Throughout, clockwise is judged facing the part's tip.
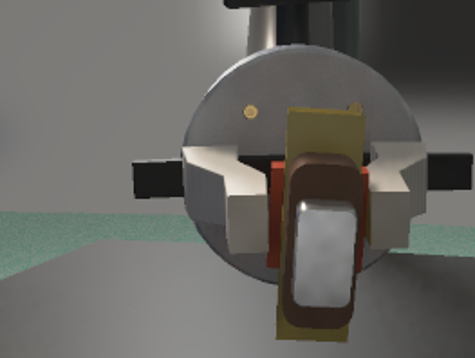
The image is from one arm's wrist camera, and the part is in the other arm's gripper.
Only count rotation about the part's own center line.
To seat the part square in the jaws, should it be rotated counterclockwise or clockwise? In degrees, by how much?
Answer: 4° counterclockwise
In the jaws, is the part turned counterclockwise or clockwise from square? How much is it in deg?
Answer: 4° clockwise
